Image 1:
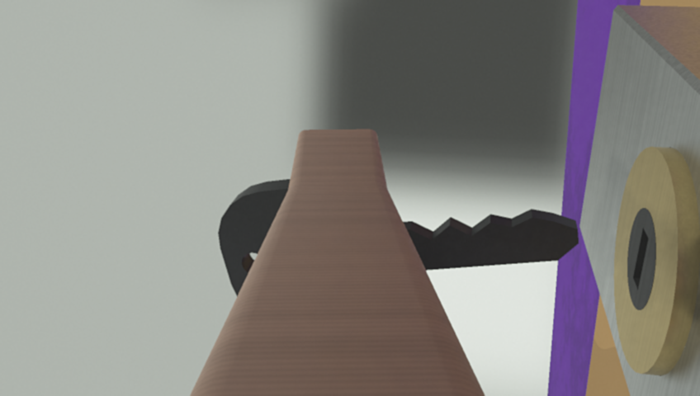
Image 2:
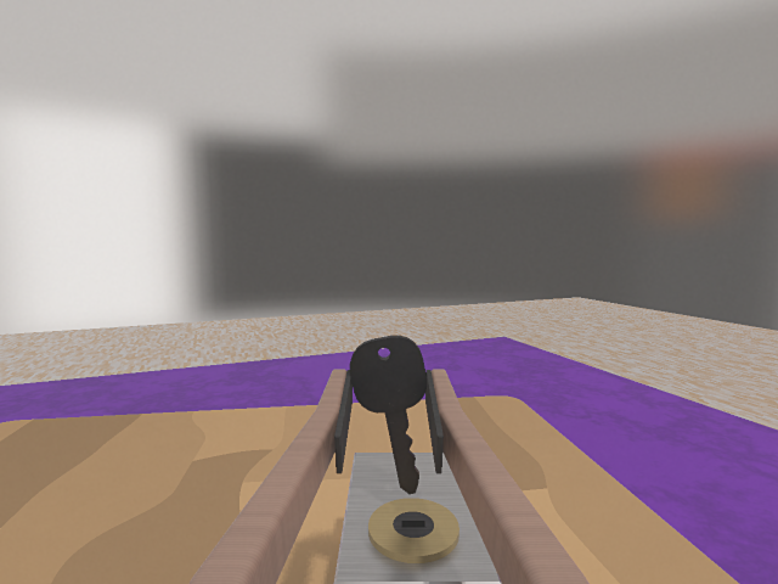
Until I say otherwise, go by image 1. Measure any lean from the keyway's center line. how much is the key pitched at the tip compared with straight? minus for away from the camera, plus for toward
+7°
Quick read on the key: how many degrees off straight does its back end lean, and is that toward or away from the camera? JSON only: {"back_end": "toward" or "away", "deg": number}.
{"back_end": "away", "deg": 7}
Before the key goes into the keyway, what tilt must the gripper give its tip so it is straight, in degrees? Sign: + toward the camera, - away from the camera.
-7°
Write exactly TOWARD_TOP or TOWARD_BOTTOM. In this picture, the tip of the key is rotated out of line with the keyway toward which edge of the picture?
TOWARD_TOP
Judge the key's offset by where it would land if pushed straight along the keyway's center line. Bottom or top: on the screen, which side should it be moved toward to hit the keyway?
bottom
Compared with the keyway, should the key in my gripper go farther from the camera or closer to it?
It should go closer to the camera.
